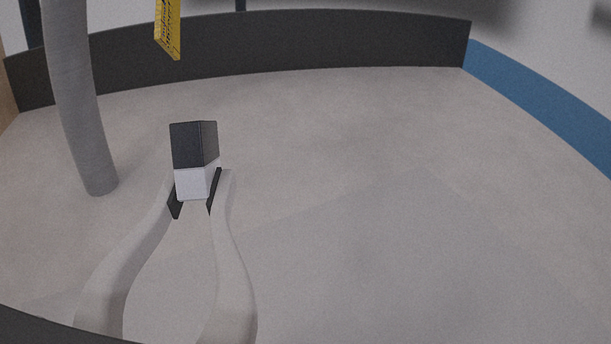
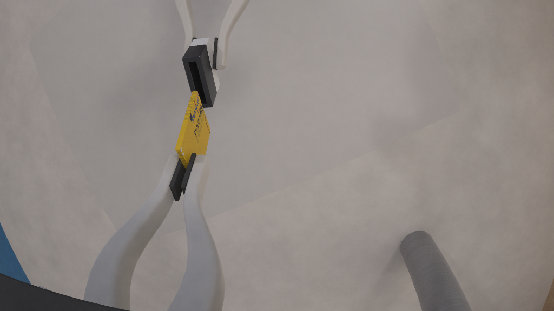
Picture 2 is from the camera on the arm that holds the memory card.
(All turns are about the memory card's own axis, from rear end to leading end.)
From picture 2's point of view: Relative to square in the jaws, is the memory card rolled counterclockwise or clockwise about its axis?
counterclockwise
